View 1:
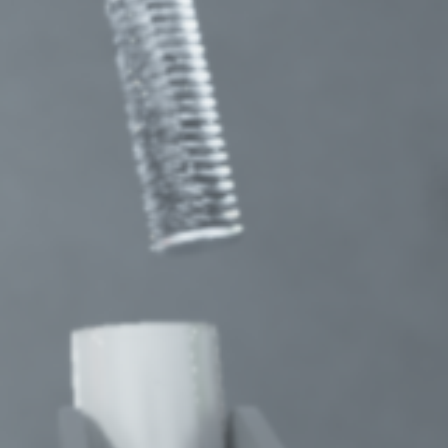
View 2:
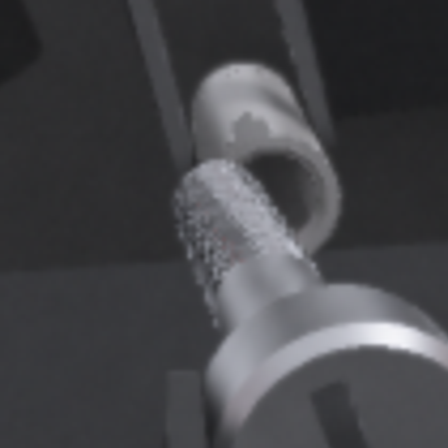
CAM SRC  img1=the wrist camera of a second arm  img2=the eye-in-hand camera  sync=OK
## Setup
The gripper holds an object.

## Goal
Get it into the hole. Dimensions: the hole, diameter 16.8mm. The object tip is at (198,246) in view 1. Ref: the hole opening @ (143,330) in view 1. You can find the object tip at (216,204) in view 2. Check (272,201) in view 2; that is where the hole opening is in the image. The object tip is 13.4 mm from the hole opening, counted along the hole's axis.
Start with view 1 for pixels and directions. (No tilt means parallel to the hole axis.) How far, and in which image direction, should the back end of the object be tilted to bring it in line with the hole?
5.7° to the right
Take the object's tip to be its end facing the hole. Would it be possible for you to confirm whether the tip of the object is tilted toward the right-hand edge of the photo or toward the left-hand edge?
It is tilted toward the right-hand edge.
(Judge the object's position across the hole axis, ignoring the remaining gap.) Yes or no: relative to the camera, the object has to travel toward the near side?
No
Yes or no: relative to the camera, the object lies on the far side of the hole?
No
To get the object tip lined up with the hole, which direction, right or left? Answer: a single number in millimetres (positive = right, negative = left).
-10.6
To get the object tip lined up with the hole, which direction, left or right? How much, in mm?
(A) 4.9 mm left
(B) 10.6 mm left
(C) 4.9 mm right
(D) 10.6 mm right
B
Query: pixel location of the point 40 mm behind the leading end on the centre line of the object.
(156,36)
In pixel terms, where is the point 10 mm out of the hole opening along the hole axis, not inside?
(138,274)
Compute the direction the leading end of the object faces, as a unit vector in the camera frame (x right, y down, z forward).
[0.14, 0.95, -0.27]
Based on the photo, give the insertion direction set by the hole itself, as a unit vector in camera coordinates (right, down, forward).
[0.04, 0.96, -0.26]
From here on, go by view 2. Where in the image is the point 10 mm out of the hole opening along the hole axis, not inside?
(278,218)
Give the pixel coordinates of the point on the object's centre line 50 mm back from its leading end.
(276,315)
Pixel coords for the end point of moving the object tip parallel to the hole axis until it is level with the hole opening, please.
(212,181)
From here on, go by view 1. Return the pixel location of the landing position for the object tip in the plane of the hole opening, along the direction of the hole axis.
(205,324)
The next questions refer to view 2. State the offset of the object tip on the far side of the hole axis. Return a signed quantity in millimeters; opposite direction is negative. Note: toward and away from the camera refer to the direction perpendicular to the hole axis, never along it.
-6.6
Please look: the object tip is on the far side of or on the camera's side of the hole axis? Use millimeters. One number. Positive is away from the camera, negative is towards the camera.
-6.6
